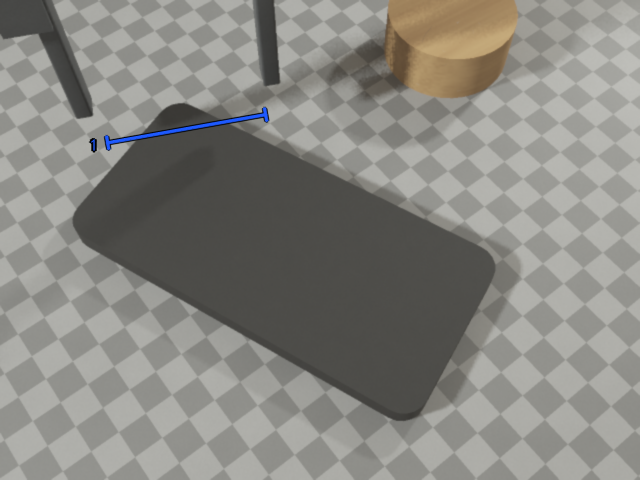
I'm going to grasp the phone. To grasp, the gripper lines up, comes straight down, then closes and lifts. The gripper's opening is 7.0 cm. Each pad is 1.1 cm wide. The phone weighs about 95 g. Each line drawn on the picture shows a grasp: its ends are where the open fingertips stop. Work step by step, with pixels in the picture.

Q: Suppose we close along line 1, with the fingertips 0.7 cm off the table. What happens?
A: Open fingertips: (107, 142) and (265, 114)
Way in: clear.
The fingers overlap it by 0.2 cm from their tips.
They meet a corner or a slope.
That's too steep for friction to hold.
Answer: It slips out as the fingers close.
